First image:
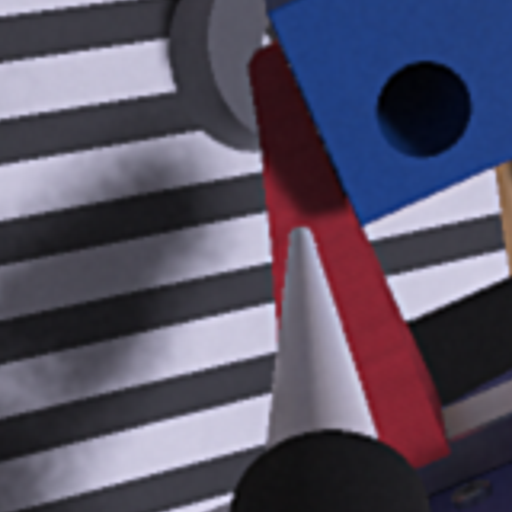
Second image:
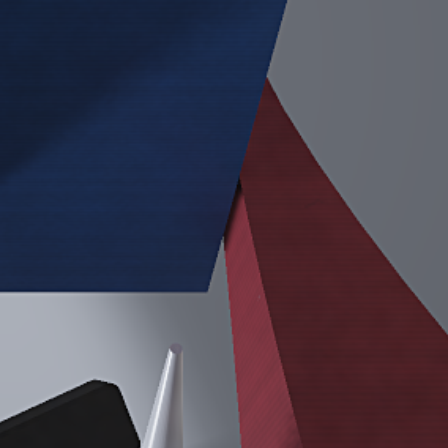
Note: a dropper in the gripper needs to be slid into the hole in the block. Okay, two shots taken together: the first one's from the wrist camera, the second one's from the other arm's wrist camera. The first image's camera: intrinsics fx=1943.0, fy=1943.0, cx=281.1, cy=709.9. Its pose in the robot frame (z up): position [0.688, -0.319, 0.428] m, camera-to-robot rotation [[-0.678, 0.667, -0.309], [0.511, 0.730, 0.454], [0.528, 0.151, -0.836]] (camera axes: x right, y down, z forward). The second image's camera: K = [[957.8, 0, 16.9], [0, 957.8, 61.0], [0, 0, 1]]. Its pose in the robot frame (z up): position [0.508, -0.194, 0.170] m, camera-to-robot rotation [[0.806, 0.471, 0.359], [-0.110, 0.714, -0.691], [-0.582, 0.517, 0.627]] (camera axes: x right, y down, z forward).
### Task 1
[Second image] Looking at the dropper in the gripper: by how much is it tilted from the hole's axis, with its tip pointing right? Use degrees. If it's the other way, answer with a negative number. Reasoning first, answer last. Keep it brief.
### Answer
Tip at (176, 348)
20 mm back along its center line: (167, 413)
If it were straight, that would be at (162, 404)
The difference has a component of 6.5 px right
At about 5.99 px/mm, that's 6.5 / 5.99 = 1.1 mm
Its tail end leans asin(1.1 / 20) = 3° that way, so its tip points left
Answer: -3
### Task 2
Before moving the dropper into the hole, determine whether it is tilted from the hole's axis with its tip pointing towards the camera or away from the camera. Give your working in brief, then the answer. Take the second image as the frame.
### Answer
Tip at (176, 348)
20 mm back along its center line: (167, 413)
If it were straight, that would be at (162, 404)
The difference has a component of 7.7 px towards the camera
At about 5.57 px/mm, that's 7.7 / 5.57 = 1.4 mm
Its tail end leans asin(1.4 / 20) = 4° that way, so its tip points away from the camera
Answer: away
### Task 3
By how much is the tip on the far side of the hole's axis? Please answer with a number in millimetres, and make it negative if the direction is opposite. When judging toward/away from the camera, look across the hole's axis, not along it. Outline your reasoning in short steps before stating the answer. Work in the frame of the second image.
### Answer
The second image: tip at (176, 348), hole at (102, 226)
The first image: tip at (300, 236), hole at (423, 110)
Let g be the gap along the axis, d the offset away from the second image's camera, and s the offset to the right in the second image
s ≈ 12.8 mm
In the second image it looks 17.3 mm out along the axis: 0.57 g - 0.82 d + 0.08 s = 17.3
In the first image it looks 6.0 mm out along the axis: 0.26 g - 0.93 d + 0.26 s = 6.0
Solving: g = 40.9 mm, d = 8.5 mm
Answer: +8.5
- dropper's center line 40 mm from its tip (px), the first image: (321, 442)
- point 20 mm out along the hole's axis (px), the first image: (442, 159)
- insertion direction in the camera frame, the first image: [-0.03, -0.51, 0.86]
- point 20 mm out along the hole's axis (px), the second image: (93, 309)
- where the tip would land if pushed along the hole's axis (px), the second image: (214, 193)
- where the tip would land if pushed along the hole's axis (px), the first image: (286, 124)
